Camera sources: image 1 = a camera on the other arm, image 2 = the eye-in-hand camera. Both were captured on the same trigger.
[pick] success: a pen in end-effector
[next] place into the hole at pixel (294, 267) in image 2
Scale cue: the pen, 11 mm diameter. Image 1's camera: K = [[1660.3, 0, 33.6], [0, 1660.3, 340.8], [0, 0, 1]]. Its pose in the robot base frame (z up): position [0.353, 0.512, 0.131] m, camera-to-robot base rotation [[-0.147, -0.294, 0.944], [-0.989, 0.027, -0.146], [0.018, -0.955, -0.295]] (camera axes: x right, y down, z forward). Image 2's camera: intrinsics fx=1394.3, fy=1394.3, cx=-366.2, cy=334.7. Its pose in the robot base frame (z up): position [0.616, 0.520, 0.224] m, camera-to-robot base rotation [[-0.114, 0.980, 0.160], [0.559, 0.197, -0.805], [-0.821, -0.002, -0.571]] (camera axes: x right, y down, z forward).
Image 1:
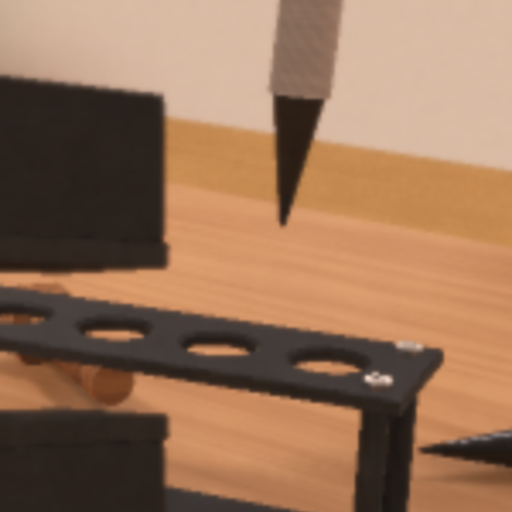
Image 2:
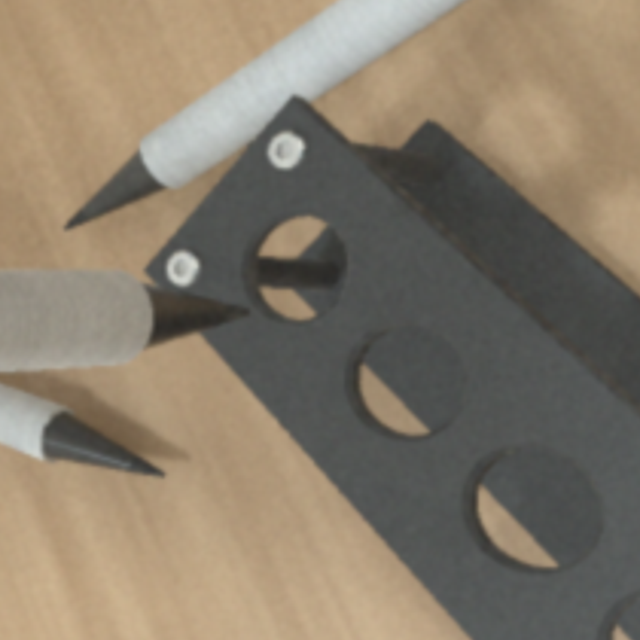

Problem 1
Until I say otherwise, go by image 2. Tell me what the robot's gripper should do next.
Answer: Swing the pen's back end 2 deg toward the top of the picture and 5 deg nearer to the camera, pivoting on its leading end. Move the pen 6.0 mm toward the top of the picture and 7.9 mm further from the camera. Then slide it straight in.
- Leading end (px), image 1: [282, 226]
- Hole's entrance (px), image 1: [328, 359]
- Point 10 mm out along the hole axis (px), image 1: [332, 306]
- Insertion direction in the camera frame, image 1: [-0.02, 0.96, 0.30]
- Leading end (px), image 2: [246, 312]
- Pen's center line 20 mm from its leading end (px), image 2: [133, 316]
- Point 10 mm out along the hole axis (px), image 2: [252, 265]
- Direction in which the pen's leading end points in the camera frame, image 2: [0.87, -0.03, 0.49]
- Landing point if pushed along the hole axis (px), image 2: [348, 314]
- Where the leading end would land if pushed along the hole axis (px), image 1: [274, 352]
